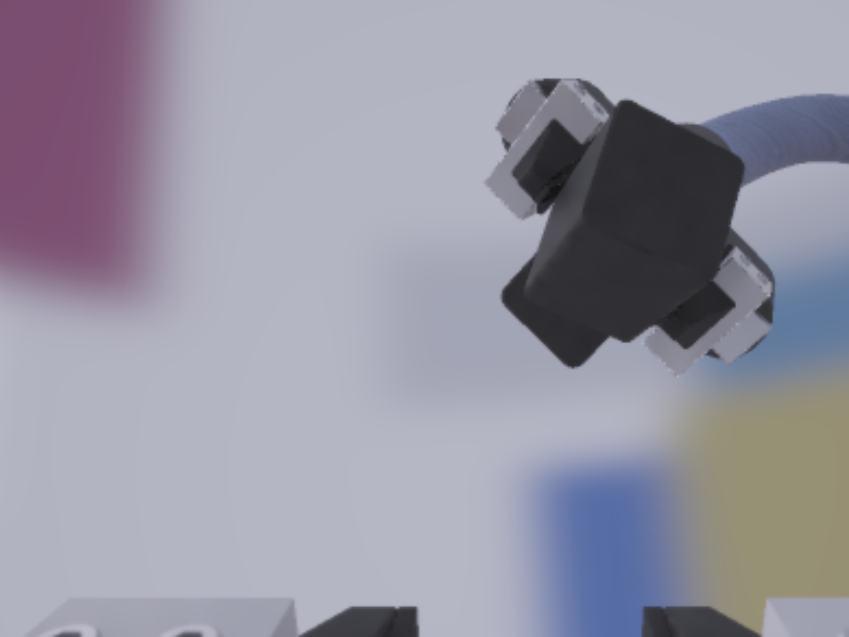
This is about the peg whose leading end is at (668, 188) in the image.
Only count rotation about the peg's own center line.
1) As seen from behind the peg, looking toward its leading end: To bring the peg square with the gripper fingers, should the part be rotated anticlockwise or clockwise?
Anticlockwise
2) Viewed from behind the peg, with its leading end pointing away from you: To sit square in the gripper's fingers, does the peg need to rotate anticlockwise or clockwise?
Anticlockwise
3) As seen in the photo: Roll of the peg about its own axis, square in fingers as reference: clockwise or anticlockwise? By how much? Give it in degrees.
Anticlockwise, 24 degrees
